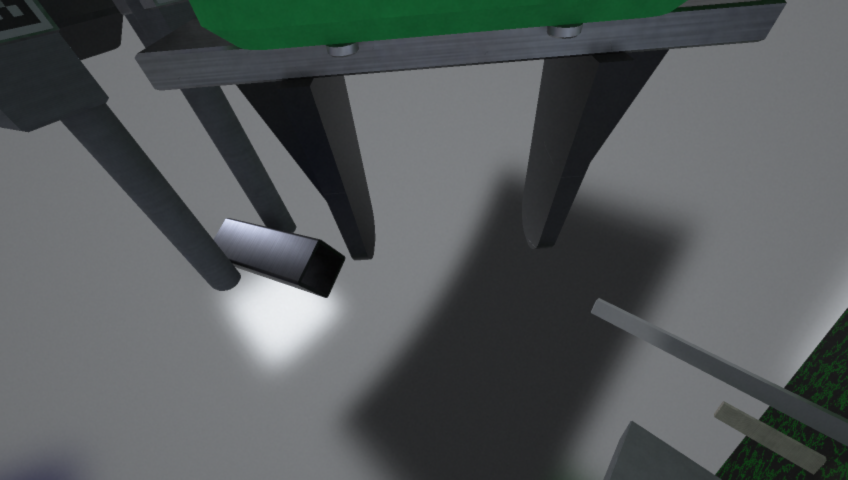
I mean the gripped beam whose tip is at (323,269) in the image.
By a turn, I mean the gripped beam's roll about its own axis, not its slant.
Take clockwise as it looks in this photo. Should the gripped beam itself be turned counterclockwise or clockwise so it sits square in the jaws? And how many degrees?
clockwise, 23.2°
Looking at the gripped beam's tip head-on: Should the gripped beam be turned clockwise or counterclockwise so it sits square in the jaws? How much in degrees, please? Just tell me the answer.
clockwise, 23.2°
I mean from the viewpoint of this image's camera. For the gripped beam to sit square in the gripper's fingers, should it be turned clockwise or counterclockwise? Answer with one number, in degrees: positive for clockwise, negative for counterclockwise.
23.2
